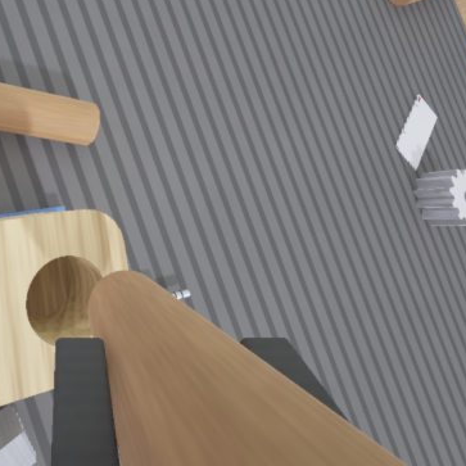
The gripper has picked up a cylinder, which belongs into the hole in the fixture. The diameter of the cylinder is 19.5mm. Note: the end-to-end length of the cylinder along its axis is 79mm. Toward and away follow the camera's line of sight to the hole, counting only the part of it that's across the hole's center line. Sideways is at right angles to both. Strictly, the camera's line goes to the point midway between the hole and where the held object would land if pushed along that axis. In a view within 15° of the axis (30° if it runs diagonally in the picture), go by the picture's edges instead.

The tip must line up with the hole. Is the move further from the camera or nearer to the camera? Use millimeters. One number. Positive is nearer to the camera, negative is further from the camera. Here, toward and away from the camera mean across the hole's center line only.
+10.8

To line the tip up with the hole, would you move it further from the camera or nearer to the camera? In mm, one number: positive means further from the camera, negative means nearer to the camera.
-10.8

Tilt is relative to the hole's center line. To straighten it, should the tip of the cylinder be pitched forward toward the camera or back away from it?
The tip should be pitched forward toward the camera.

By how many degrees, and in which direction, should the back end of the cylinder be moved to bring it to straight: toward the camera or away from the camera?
17°, away from the camera

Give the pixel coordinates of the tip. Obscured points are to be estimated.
(125, 308)

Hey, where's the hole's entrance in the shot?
(68, 300)

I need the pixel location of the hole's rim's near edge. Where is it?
(31, 280)

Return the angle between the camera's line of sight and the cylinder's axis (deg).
16°

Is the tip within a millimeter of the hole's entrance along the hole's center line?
no

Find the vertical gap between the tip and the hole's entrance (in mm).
10.0 mm

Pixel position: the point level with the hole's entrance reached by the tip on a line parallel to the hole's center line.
(108, 300)
